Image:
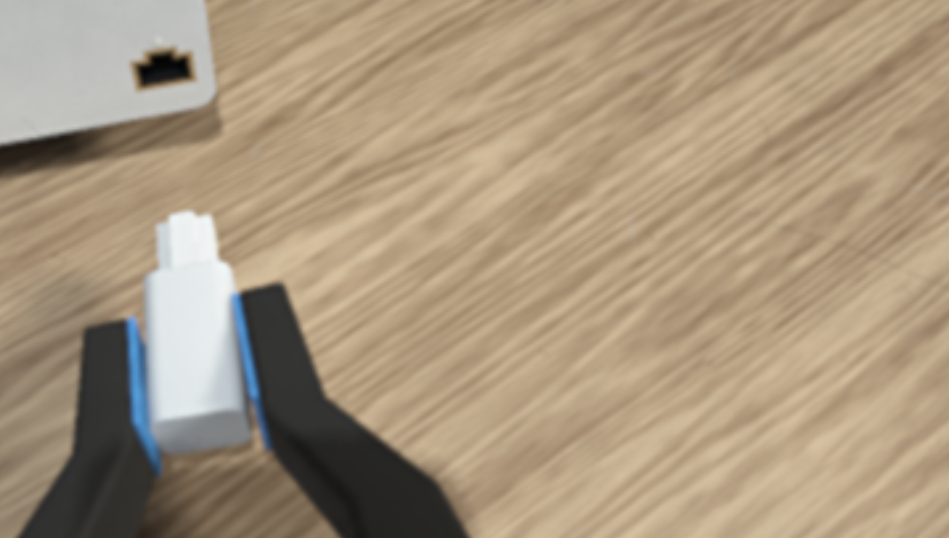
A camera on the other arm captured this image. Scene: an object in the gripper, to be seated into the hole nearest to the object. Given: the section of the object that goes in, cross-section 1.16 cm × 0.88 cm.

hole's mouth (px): (163, 71)
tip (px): (186, 228)

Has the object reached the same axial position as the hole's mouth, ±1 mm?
no
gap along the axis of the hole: 37.5 mm
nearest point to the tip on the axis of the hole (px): (186, 192)
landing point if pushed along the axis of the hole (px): (165, 108)

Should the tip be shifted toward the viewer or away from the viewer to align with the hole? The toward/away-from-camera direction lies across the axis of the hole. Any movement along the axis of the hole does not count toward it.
toward

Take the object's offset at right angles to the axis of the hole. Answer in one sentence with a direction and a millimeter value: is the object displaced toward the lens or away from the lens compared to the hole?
It is displaced 11.6 mm away from the lens.

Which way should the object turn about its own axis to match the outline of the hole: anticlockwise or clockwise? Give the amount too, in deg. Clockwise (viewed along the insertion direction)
4 degrees clockwise

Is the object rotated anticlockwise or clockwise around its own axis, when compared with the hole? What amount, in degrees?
4 degrees anticlockwise

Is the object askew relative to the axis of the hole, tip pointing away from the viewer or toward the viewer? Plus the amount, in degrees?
2 degrees away

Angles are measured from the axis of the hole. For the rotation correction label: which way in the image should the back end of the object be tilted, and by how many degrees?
Right, 4°

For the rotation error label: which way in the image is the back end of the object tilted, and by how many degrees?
Left, 4°
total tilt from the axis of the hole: 5 degrees
